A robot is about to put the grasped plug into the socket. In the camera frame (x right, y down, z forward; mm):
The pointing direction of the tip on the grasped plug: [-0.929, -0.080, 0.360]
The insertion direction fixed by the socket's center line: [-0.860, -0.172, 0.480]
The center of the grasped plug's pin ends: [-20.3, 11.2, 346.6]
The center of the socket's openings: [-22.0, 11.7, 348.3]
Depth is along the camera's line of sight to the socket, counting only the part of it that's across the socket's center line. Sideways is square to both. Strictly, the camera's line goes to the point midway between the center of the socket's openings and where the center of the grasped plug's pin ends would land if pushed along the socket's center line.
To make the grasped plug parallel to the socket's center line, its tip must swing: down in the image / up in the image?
Up

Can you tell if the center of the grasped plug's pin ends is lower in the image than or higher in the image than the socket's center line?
Higher

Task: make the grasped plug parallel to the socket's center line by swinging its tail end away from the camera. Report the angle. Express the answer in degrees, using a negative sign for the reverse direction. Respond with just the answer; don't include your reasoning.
-7.1

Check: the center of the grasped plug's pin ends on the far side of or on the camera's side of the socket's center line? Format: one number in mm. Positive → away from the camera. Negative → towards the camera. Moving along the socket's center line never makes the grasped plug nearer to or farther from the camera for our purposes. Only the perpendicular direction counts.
-1
